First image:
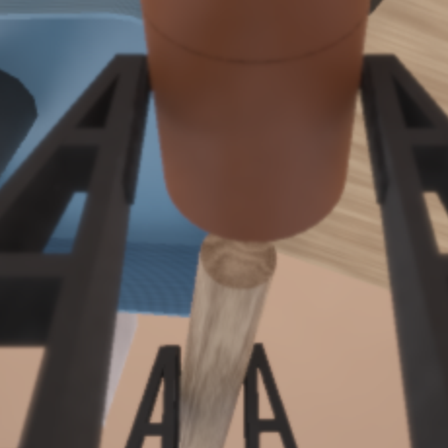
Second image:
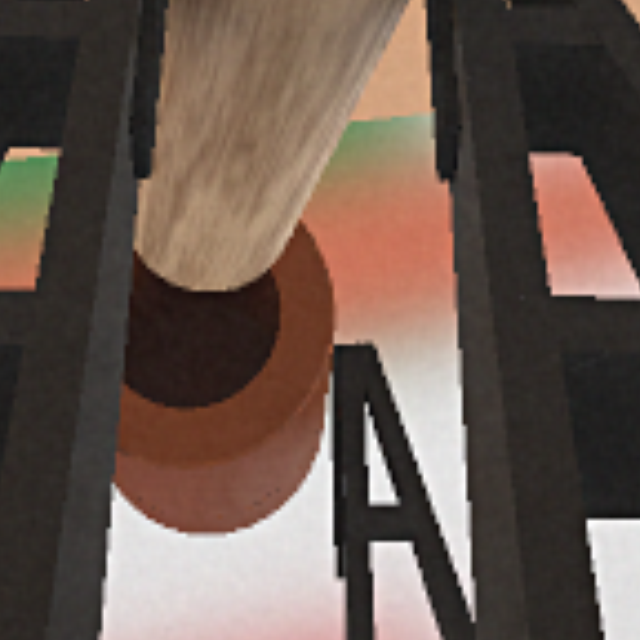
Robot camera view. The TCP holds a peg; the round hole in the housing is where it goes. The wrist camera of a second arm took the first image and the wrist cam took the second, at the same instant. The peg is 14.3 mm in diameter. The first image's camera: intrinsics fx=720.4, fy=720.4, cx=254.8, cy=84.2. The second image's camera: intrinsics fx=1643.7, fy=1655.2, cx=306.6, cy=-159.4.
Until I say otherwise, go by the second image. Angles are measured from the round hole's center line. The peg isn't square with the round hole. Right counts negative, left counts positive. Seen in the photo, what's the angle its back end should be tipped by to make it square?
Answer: 8°
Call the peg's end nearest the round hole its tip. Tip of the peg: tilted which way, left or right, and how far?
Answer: 8° to the left
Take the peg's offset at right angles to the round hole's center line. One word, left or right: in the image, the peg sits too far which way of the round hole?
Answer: right
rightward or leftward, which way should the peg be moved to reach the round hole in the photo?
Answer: leftward
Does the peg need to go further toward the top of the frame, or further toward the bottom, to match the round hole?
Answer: Further toward the bottom
